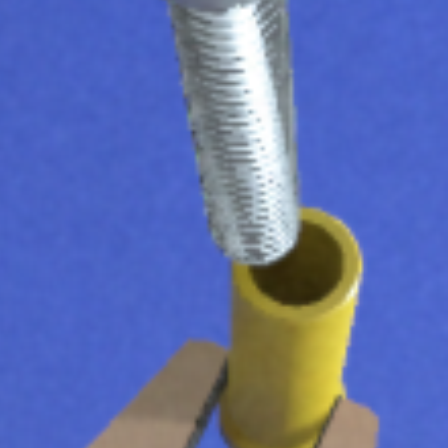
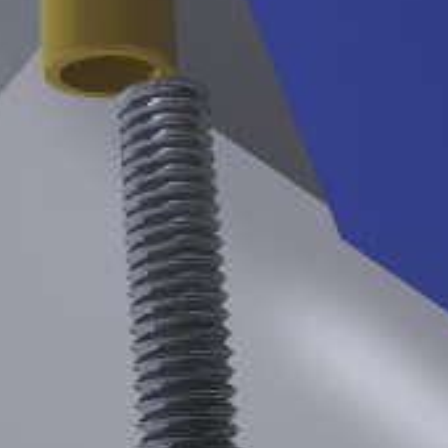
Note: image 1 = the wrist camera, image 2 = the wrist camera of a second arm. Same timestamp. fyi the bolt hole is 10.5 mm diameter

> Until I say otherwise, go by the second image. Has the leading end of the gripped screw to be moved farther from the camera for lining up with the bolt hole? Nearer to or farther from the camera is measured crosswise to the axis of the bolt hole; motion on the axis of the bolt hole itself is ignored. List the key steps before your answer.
The second image: tip at [162, 96], bolt hole at [108, 75]
The first image: tip at [254, 225], bolt hole at [296, 262]
Let g be the gap along the axis, d the offset away from the second image's camera, and s the offset to the right in the second image
s ≈ 5.5 mm
In the second image it looks 2.2 mm out along the axis: 0.93 g + 0.37 d - 0.01 s = 2.2
In the first image it looks 3.5 mm out along the axis: 0.45 g + 0.86 d + 0.25 s = 3.5
Solving: g = 1.8 mm, d = 1.5 mm
Final answer: no
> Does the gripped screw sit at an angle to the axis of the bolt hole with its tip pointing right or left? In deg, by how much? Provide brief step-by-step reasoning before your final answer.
Tip at [162, 96]
30 mm back along its center line: [184, 381]
If it were straight, that would be at [169, 385]
The difference has a component of 13.6 px right
At about 10.39 px/mm, that's 13.6 / 10.39 = 1.3 mm
Its back end leans asin(1.3 / 30) = 2° that way, so its tip points left
Final answer: left, 2 deg
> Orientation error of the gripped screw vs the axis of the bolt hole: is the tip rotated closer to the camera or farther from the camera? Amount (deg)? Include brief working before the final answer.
If it were straight, the gripped screw would be seen about 69° from end-on
It's seen about 64° from end-on
Its back end leans 69 - 64 = 5° closer to the camera, so its tip points farther from the camera
Final answer: farther, 5 deg
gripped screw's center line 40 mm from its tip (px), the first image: [230, 26]
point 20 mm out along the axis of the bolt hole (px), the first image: [306, 168]
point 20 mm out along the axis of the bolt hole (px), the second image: [111, 264]
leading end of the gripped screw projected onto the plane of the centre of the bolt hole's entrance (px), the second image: [161, 79]
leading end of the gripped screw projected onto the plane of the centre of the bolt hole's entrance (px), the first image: [254, 233]
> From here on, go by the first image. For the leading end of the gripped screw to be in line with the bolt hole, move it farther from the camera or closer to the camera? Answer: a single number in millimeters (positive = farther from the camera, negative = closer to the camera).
-3.2
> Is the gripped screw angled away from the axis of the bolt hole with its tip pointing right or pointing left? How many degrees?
right, 4 deg
